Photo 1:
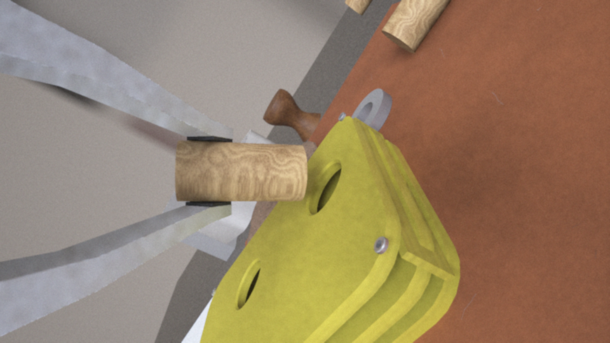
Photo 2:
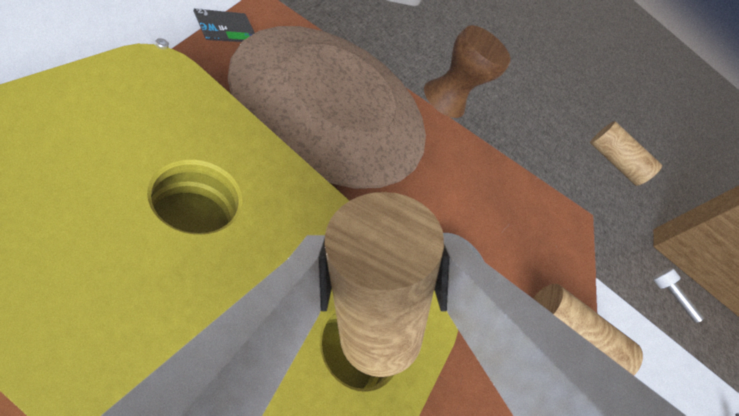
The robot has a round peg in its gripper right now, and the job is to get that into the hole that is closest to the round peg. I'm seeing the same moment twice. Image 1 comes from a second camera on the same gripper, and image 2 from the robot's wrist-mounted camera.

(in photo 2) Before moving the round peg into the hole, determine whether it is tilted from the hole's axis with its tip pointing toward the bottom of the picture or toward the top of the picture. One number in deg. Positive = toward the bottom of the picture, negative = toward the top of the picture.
4
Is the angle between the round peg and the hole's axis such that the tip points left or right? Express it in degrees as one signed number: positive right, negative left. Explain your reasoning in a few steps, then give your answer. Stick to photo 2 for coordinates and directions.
Tip at (381, 334)
50 mm back along its center line: (383, 253)
If it were straight, that would be at (472, 276)
The difference has a component of 78.0 px left
At about 3.5 px/mm, that's 78.0 / 3.5 = 22.3 mm
Its back end leans asin(22.3 / 50) = 26° that way, so its tip points right
Answer: 26
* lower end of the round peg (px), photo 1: (300, 173)
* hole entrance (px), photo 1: (322, 187)
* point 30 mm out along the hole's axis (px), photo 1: (271, 159)
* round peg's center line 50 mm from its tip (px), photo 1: (194, 171)
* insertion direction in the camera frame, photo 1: [0.84, 0.46, 0.29]
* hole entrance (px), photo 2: (361, 344)
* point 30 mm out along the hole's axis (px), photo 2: (402, 317)
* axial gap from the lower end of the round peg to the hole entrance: 14.2 mm
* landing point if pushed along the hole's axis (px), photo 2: (363, 346)
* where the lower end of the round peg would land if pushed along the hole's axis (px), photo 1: (323, 186)
